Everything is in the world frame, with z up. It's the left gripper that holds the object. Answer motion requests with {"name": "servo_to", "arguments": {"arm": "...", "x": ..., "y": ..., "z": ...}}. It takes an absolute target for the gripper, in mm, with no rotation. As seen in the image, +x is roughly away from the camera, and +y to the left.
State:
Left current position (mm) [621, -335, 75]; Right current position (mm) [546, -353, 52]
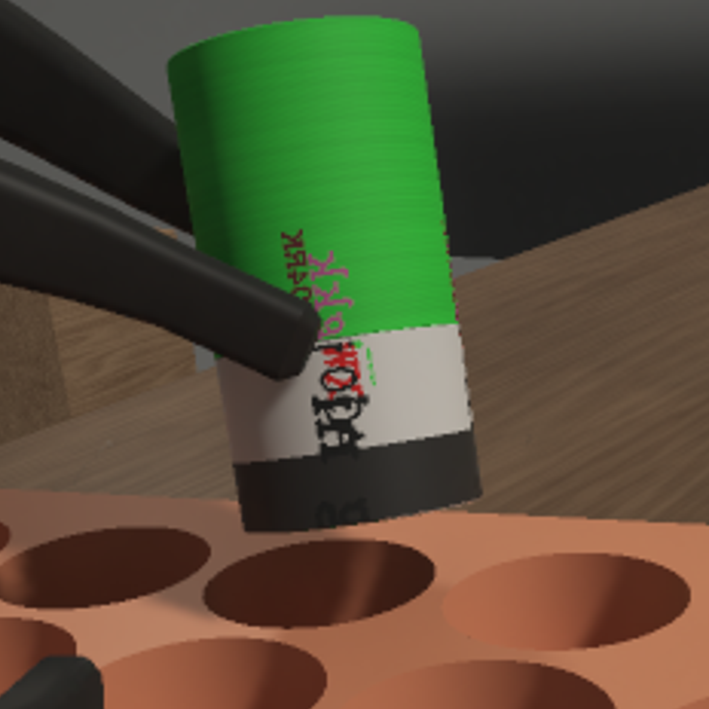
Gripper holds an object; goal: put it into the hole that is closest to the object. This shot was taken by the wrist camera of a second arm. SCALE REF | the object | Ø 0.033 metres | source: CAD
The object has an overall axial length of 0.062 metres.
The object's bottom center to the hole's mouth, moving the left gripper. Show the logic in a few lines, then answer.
Now at [621, -335, 75]
Move by [7, 8, -12]
x: 621 + 7 = 628
y: -335 + 8 = -327
z: 75 - 12 = 63
Answer: {"name": "servo_to", "arguments": {"arm": "left", "x": 628, "y": -327, "z": 63}}

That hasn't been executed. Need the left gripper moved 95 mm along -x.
{"name": "servo_to", "arguments": {"arm": "left", "x": 526, "y": -335, "z": 75}}
